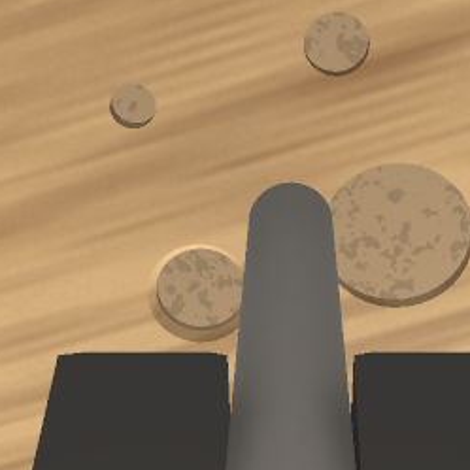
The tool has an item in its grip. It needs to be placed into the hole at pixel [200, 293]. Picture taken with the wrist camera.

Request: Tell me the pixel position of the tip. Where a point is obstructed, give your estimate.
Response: (290, 222)
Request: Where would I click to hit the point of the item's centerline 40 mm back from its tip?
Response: (290, 414)
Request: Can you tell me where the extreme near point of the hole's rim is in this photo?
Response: (203, 252)
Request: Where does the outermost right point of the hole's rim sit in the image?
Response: (244, 297)
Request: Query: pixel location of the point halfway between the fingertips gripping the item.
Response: (290, 388)
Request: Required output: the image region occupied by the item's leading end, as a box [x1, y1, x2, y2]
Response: [248, 182, 332, 260]
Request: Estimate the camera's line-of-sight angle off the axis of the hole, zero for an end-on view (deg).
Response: 28°
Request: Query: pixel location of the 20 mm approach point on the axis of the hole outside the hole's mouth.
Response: (185, 377)
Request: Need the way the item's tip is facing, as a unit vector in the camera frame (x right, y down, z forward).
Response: [0.00, -0.20, 0.98]
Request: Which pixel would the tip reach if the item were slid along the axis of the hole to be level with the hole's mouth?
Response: (290, 195)
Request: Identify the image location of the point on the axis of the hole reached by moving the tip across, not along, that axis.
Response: (194, 325)
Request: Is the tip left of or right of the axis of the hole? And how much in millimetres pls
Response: right, 10.5 mm
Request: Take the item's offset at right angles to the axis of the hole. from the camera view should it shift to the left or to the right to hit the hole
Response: to the left
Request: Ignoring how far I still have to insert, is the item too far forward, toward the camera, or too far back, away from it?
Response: It's too far forward.
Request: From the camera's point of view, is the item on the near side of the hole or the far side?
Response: The near side.
